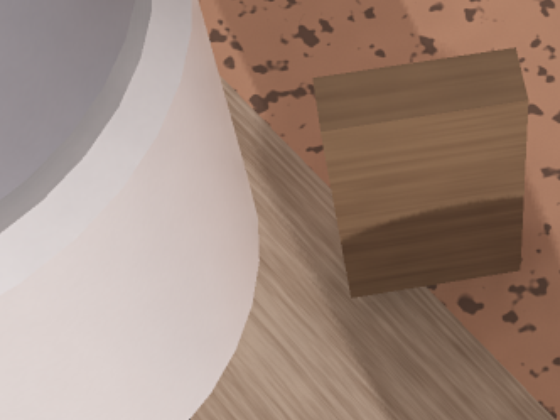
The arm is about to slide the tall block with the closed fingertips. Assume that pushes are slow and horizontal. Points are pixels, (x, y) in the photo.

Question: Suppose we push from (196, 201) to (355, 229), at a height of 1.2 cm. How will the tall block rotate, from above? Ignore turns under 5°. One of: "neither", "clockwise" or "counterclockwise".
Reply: neither
